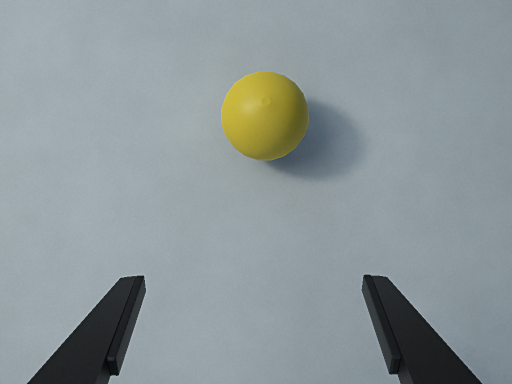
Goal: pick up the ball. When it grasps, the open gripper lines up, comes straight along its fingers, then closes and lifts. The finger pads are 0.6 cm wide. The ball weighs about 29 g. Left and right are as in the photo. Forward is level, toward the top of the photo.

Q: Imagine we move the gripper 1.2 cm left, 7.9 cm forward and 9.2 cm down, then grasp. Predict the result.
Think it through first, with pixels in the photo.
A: Open fingertips: (168, 116) and (291, 116)
Their height above the table: 2.8 cm
Way in: a finger hits the ball at (294, 128).
Answer: A finger hits the ball on the way in.

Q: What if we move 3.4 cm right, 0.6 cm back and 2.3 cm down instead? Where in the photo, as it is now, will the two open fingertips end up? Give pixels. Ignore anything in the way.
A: (262, 299) and (448, 298)

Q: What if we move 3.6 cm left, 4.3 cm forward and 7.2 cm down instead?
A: (104, 180) and (242, 179)
